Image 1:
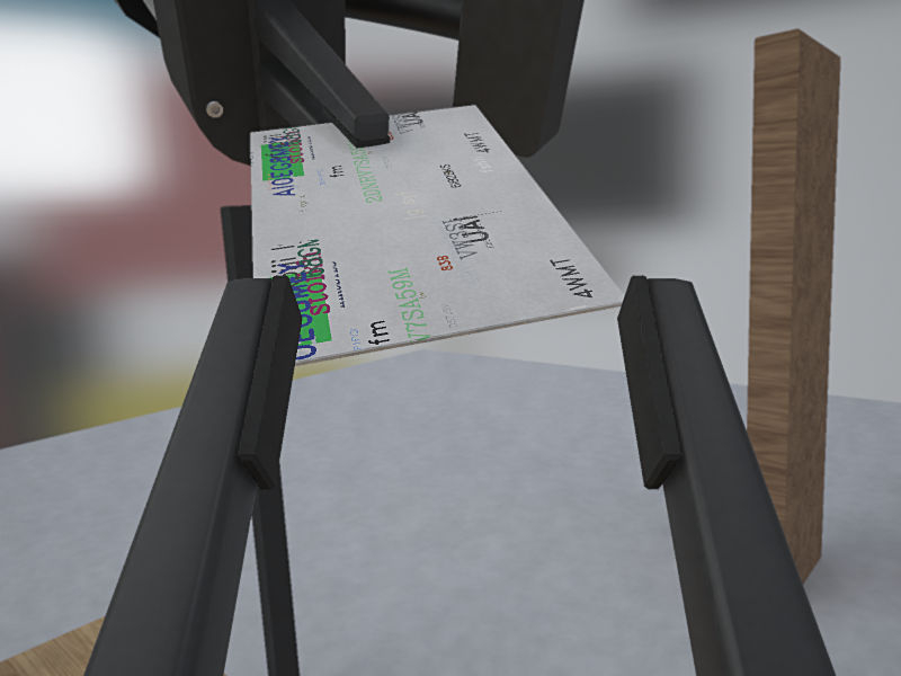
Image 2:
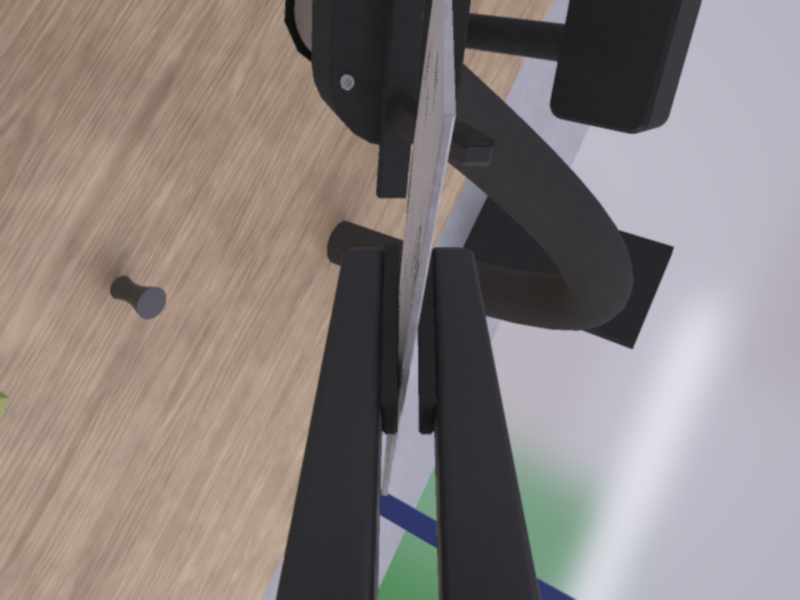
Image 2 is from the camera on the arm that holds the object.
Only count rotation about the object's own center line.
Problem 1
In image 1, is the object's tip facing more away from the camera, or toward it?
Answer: toward
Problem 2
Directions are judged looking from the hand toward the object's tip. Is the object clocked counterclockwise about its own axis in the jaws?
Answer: no
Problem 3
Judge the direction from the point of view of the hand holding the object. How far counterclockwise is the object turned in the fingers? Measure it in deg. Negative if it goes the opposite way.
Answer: -7
